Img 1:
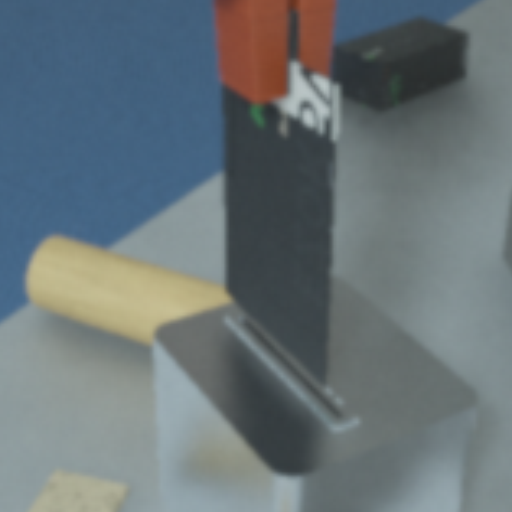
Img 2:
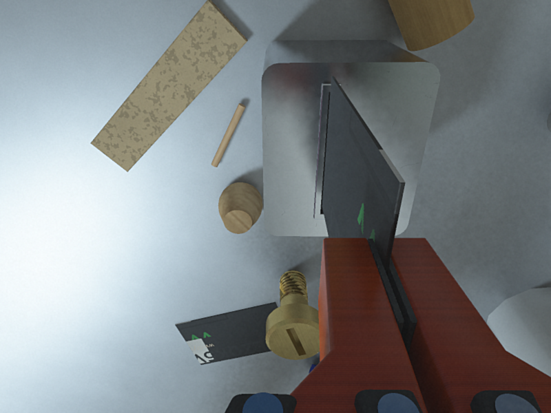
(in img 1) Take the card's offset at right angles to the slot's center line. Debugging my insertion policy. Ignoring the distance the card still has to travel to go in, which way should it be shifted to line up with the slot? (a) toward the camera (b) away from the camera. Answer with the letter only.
a
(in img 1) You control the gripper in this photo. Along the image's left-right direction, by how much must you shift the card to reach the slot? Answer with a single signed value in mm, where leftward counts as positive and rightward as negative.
-4 mm
